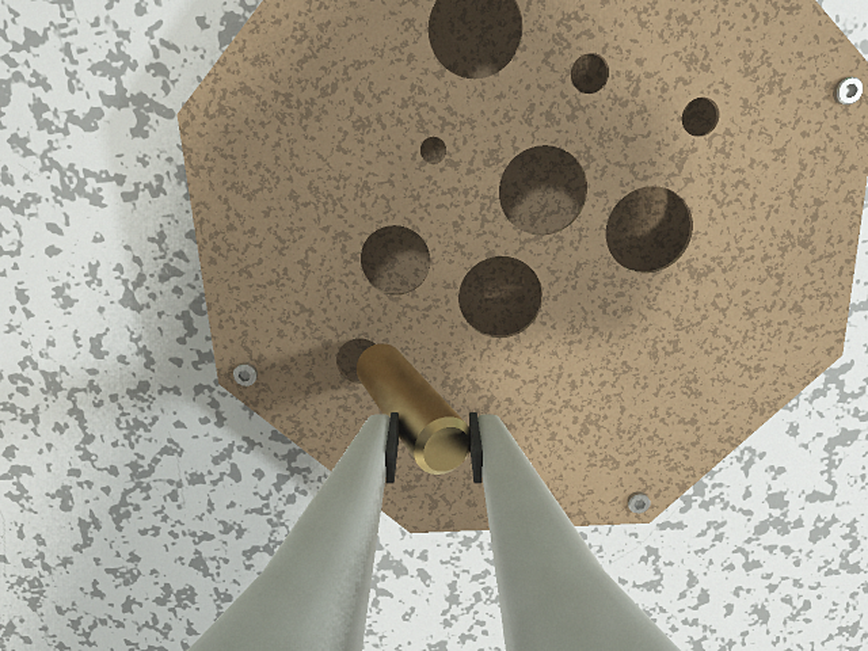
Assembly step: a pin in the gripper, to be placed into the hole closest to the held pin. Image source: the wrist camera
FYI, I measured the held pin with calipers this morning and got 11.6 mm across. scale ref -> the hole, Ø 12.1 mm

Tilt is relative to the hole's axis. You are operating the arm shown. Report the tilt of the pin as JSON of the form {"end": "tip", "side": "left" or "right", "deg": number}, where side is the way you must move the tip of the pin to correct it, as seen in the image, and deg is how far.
{"end": "tip", "side": "right", "deg": 20.6}
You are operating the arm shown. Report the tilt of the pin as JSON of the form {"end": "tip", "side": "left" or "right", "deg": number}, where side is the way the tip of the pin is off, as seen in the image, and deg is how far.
{"end": "tip", "side": "left", "deg": 20.6}
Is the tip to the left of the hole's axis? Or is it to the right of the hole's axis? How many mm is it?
4.4 mm right
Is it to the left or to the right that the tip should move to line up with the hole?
left
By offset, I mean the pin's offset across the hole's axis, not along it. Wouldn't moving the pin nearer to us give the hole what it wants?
No
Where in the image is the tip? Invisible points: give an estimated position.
(378, 364)
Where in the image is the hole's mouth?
(360, 361)
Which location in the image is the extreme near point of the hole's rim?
(366, 339)
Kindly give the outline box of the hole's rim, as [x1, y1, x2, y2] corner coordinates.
[336, 338, 384, 383]
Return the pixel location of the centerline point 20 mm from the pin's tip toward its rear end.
(404, 397)
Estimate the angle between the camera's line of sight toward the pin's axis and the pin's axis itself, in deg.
26.7
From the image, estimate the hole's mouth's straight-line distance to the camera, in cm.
16.2 cm
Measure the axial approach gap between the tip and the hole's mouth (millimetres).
5.6
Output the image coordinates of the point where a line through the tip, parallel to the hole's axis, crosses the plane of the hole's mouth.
(380, 356)
